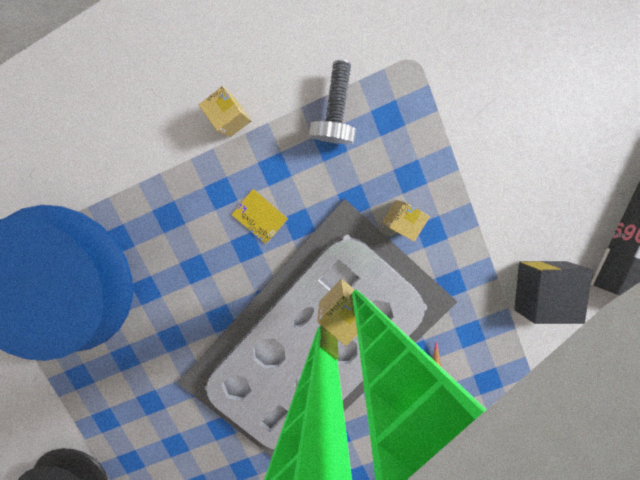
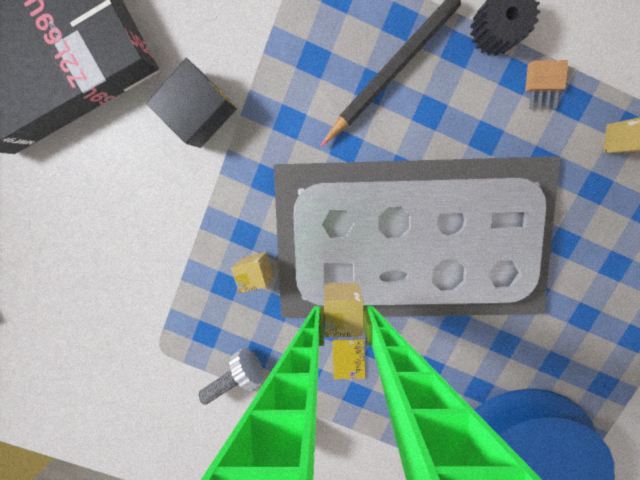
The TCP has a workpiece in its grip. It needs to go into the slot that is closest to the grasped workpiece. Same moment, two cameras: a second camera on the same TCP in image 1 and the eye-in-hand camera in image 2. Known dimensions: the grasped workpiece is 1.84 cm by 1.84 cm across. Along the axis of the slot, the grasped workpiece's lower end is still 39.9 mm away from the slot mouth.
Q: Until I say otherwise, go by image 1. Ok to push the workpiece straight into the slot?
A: Yes. It's lined up and straight, so guide it straight in.

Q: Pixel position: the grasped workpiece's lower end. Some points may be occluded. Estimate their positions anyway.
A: (342, 300)

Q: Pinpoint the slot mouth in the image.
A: (339, 279)

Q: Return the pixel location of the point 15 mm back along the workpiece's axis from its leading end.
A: (343, 311)

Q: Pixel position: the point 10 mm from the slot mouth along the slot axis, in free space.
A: (340, 283)

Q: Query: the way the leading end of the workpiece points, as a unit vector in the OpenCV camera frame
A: [0.03, -0.17, 0.98]

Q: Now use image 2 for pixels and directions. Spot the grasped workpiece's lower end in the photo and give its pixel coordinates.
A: (341, 298)

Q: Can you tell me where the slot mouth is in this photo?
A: (338, 277)

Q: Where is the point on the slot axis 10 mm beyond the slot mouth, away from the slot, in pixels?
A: (339, 282)

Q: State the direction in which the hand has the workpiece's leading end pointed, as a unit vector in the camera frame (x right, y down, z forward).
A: [0.02, -0.18, 0.98]

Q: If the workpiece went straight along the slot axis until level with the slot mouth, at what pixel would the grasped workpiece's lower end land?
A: (338, 277)

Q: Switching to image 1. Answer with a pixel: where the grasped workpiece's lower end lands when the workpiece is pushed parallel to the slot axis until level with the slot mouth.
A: (339, 279)

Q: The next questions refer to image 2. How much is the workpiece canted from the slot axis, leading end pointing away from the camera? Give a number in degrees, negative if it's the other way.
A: 0
